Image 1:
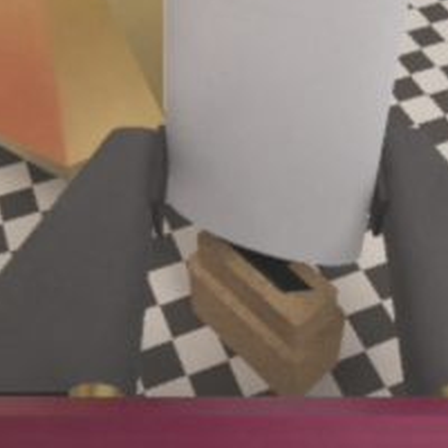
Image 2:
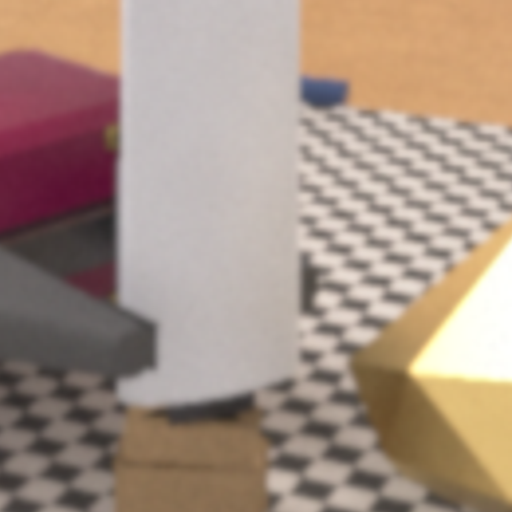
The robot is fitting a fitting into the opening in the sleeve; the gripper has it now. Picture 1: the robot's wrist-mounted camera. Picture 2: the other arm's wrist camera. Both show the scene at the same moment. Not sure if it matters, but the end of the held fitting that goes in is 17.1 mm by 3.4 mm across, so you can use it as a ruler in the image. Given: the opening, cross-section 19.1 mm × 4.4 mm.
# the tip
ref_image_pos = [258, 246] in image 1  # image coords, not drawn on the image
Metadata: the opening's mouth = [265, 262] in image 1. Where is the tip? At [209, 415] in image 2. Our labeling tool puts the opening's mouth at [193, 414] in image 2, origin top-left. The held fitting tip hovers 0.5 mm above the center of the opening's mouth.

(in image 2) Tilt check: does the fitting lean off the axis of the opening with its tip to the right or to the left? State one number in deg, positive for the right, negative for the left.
1.3
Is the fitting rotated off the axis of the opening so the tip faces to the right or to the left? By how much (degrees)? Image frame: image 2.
right, 1.3°
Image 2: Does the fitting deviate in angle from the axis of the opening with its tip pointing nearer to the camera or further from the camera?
further
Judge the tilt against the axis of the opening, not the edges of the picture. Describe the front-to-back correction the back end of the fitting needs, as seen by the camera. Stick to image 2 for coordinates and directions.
Leaning away from the camera
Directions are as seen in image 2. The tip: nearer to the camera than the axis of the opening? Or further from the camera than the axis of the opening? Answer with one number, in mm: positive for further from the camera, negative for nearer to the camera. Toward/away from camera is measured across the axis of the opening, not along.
-1.3
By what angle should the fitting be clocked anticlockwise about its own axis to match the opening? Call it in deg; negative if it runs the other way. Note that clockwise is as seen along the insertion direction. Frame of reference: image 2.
-24.8
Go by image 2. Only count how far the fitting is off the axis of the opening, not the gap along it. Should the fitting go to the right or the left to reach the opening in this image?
The left
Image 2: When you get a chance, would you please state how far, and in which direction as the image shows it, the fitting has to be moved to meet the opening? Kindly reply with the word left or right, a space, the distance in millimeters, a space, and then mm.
left 2.8 mm
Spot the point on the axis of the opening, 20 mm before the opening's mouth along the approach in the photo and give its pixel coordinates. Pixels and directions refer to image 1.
[267, 183]
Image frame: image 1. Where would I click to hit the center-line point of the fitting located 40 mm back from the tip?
[274, 60]
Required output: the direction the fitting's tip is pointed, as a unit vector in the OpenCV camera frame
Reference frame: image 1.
[-0.04, 0.68, 0.74]
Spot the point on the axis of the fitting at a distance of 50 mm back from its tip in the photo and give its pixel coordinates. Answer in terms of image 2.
[210, 149]
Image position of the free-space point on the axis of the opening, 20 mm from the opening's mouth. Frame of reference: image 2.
[196, 313]
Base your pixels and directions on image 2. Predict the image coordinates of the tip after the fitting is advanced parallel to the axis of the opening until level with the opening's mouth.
[209, 417]
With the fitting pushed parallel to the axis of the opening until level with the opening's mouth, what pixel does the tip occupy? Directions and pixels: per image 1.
[258, 248]
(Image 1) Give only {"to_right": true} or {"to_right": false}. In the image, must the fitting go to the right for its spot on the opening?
{"to_right": true}
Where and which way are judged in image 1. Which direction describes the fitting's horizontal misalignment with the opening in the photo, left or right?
Left
